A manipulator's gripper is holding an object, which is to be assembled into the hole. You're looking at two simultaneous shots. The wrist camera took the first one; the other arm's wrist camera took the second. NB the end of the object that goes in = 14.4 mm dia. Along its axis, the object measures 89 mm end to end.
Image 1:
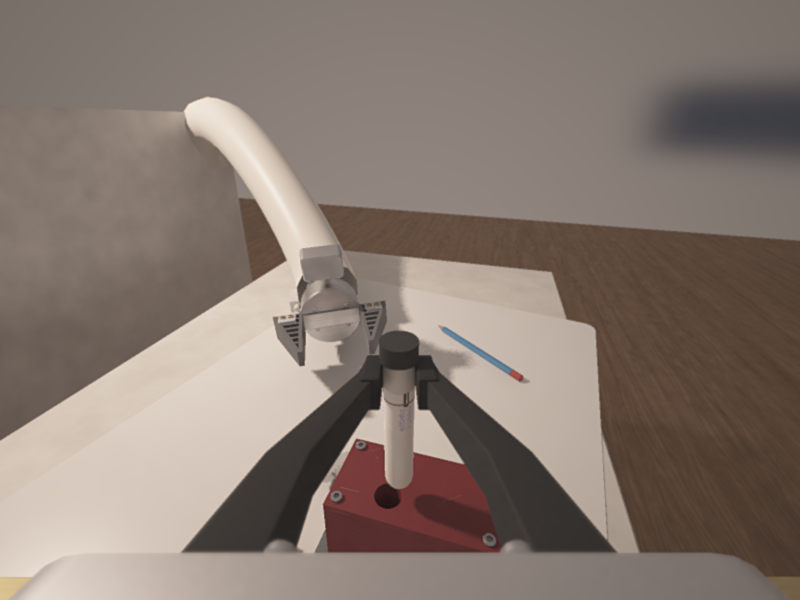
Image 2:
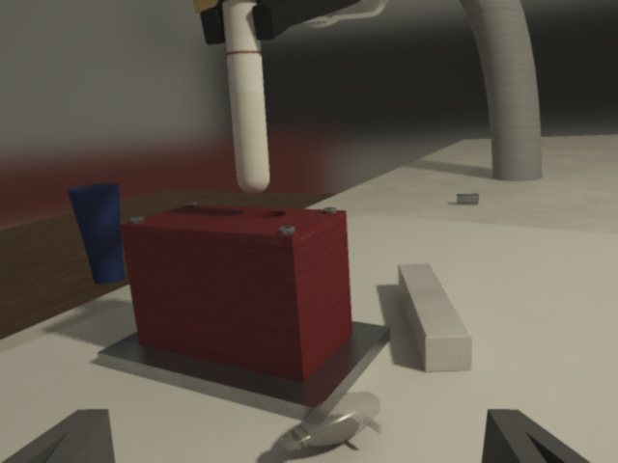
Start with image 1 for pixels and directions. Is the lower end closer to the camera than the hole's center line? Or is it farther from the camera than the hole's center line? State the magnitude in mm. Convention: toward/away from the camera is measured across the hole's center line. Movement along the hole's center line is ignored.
Farther, 0.5 mm
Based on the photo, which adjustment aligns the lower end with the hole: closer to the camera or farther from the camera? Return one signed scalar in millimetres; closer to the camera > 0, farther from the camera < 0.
0.5
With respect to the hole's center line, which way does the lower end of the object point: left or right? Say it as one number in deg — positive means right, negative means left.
1
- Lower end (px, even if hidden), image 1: (399, 482)
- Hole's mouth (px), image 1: (388, 495)
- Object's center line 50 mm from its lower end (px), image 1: (399, 410)
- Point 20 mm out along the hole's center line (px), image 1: (388, 469)
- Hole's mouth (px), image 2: (268, 214)
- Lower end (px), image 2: (254, 193)
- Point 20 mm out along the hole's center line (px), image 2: (265, 170)
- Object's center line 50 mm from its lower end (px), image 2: (245, 77)
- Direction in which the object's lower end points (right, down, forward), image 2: [0.05, 0.97, 0.24]
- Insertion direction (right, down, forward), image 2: [0.07, 0.97, 0.24]
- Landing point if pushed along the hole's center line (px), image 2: (256, 215)
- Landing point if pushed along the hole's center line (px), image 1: (398, 495)
